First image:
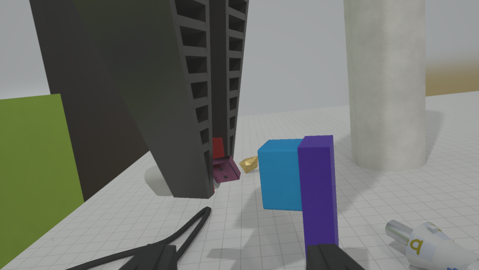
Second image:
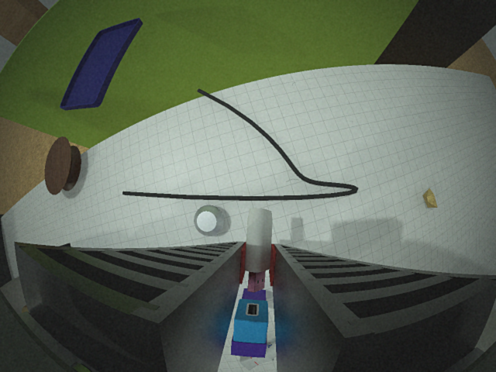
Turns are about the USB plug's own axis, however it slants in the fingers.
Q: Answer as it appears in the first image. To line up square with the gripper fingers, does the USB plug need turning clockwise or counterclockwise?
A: clockwise
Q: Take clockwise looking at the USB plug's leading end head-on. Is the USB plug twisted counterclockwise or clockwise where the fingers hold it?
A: counterclockwise
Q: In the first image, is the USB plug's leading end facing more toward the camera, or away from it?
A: toward
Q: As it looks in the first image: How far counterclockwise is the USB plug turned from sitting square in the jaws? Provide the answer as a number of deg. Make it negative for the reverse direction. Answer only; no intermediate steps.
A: 28
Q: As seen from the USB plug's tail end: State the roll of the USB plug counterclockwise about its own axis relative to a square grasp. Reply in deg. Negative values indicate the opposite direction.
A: -28
